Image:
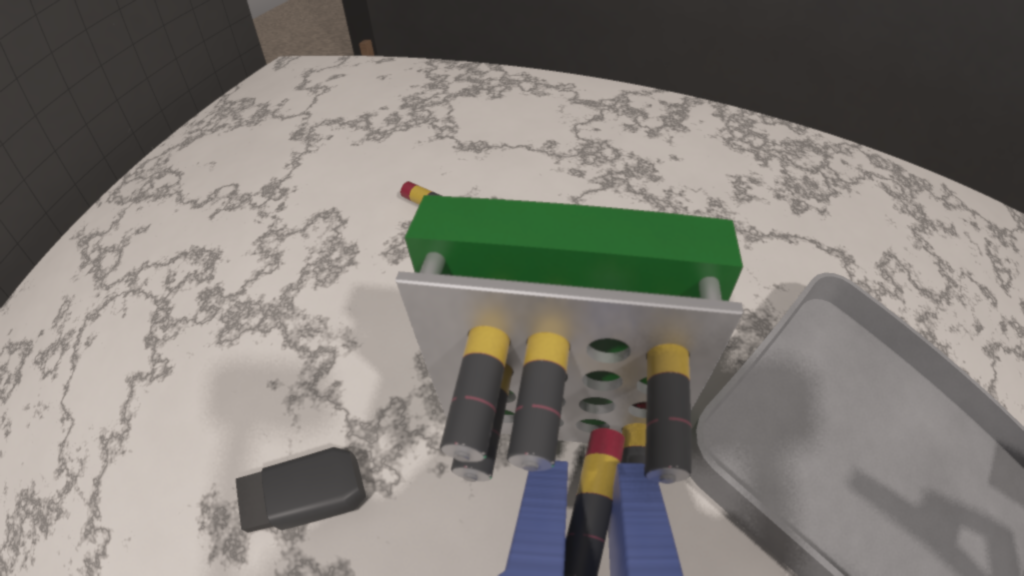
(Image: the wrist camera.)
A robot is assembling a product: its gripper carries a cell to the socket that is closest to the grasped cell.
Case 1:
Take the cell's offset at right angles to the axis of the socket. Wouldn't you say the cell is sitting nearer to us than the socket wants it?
No
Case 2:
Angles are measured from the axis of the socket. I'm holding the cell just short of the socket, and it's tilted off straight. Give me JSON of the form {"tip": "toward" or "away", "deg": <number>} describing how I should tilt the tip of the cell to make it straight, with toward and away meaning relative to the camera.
{"tip": "toward", "deg": 3.6}
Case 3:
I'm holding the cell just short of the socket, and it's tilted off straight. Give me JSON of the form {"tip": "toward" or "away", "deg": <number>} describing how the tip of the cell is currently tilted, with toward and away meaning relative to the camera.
{"tip": "away", "deg": 3.6}
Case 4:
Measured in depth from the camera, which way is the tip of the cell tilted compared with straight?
Away from the camera
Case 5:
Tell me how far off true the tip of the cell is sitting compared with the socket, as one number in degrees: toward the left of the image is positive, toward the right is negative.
-5.8°
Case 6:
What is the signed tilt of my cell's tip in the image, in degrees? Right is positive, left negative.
5.8°
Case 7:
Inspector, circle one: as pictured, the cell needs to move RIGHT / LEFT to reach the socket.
Left
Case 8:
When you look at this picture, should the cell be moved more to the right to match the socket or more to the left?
left
